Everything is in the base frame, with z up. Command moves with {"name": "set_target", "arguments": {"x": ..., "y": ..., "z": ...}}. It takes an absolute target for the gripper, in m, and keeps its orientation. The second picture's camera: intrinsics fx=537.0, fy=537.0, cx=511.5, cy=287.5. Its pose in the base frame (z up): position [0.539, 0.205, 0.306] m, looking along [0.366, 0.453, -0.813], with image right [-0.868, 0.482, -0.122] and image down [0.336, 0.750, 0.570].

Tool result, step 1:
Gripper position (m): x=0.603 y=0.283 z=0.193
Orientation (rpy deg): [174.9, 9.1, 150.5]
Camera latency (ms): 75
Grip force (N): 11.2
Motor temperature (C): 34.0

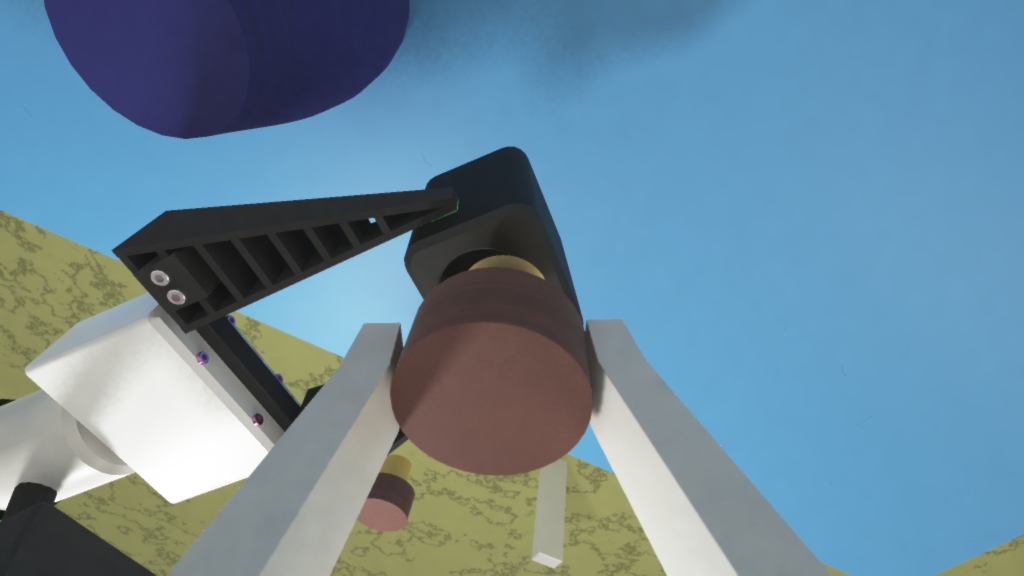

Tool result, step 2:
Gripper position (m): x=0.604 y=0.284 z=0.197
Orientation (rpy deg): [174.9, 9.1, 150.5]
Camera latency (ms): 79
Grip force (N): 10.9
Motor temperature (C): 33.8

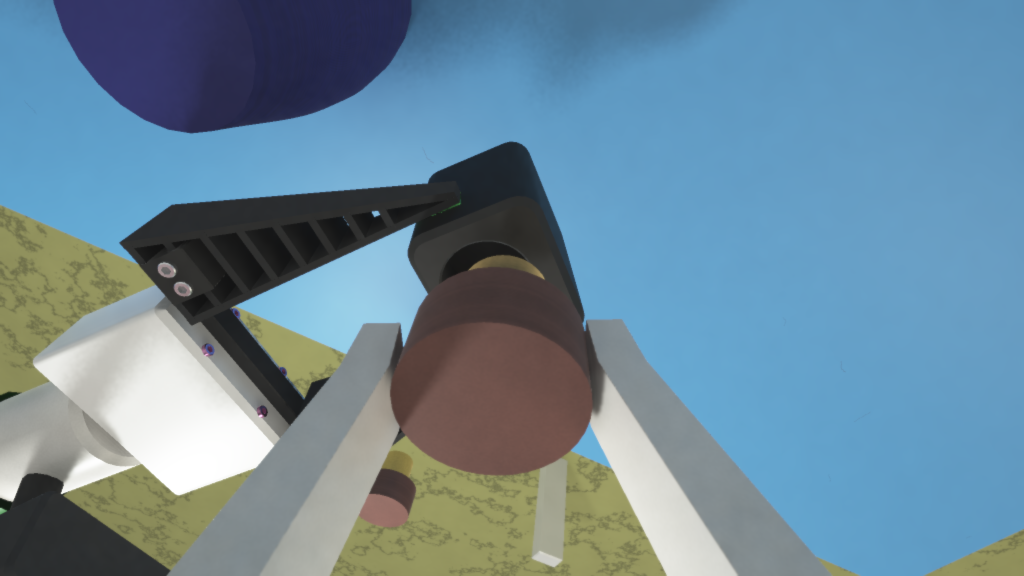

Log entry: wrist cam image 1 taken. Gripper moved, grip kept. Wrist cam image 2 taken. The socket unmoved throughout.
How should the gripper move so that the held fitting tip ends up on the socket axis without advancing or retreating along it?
{"name": "set_target", "arguments": {"x": 0.610, "y": 0.284, "z": 0.198}}

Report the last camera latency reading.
79 ms

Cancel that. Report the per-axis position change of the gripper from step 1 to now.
x=0.001 y=0.001 z=0.004

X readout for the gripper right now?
0.604
